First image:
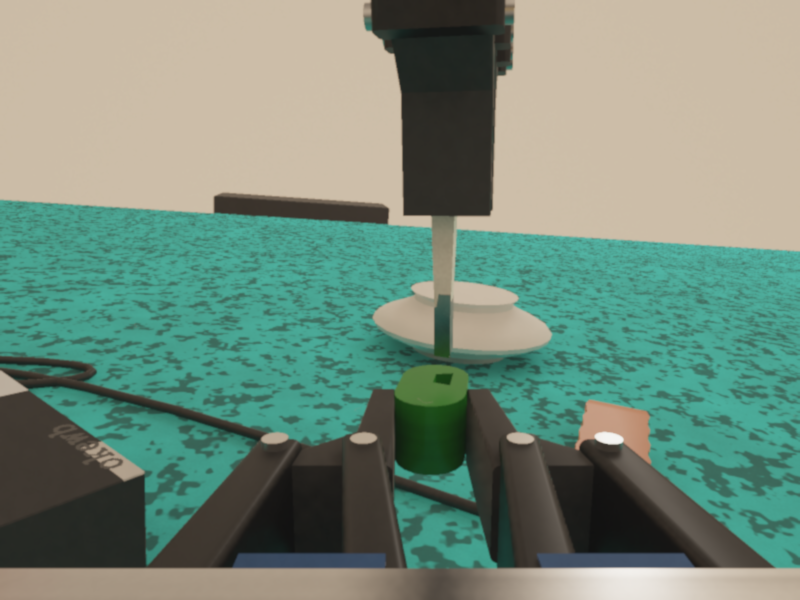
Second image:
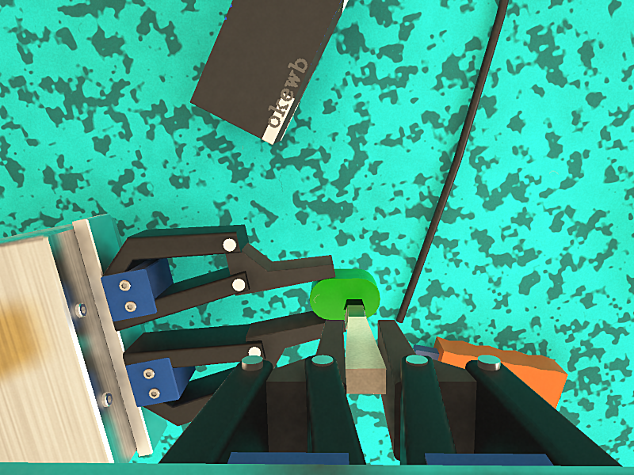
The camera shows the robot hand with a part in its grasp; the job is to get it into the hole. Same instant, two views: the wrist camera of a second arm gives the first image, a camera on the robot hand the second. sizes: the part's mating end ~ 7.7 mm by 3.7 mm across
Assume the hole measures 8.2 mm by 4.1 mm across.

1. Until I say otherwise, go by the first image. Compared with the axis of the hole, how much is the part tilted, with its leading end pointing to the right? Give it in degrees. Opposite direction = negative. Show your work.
Leading end at [443, 352]
20 mm back along its center line: [444, 268]
If it were straight, that would be at [444, 268]
The difference has a component of 0.0 px to the left
At about 4.43 px/mm, that's 0.0 / 4.43 = 0.0 mm
Its rear end leans asin(0.0 / 20) = 0° that way
So: 0
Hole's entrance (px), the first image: [443, 378]
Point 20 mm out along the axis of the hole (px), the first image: [443, 295]
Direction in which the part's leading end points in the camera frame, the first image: [0.01, 0.97, 0.22]
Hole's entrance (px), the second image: [354, 304]
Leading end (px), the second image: [355, 309]
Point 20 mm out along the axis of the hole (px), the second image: [357, 322]
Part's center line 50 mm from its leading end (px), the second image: [364, 372]
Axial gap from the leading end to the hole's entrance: 6.4 mm
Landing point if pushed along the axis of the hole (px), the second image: [354, 304]
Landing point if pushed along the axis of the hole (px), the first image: [443, 378]
